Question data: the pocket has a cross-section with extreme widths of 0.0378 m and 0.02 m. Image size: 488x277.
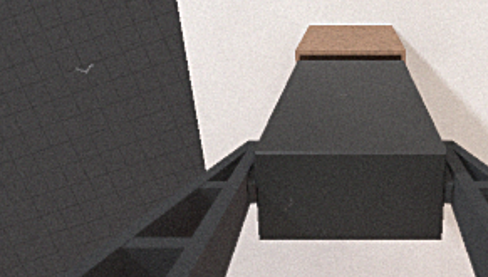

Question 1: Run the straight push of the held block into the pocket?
Yes. It's lined up and straight, so push it straight in.
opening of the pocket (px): (350, 80)
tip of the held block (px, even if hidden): (350, 87)
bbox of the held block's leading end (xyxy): [299, 61, 402, 111]
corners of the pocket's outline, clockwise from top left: (299, 54), (401, 54), (400, 106), (300, 106)
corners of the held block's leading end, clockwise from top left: (299, 61), (402, 61), (400, 111), (300, 111)
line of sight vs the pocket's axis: 14°
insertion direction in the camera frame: [0.00, -0.31, 0.95]
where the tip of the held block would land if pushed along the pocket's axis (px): (350, 80)
